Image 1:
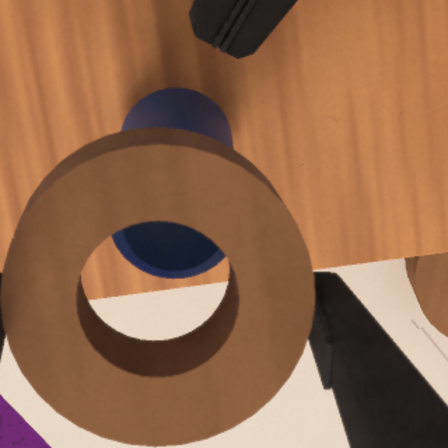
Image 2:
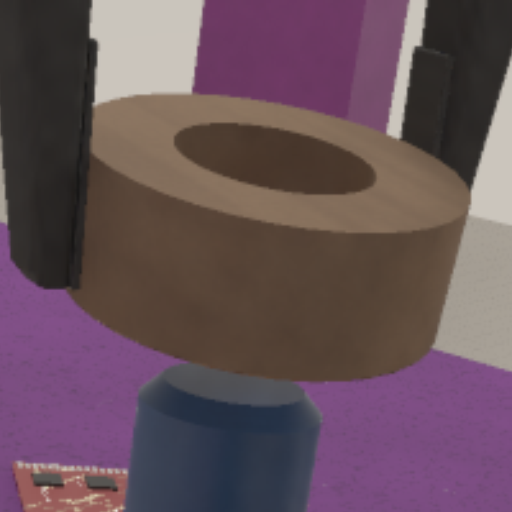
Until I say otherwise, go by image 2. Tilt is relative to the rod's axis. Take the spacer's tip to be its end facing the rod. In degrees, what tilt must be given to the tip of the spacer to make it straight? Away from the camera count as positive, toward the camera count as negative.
-9°
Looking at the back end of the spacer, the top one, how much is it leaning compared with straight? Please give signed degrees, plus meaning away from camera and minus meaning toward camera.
-9°
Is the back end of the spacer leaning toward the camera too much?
Yes
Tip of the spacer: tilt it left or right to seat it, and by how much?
Right by 2°
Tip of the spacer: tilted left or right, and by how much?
Left by 2°
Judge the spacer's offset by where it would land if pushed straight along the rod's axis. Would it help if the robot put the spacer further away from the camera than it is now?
No
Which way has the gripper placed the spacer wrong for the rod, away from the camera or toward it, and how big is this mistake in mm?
Away from the camera, 4 mm.
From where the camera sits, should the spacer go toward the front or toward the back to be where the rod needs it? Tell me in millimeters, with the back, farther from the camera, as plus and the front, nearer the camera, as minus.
-4 mm
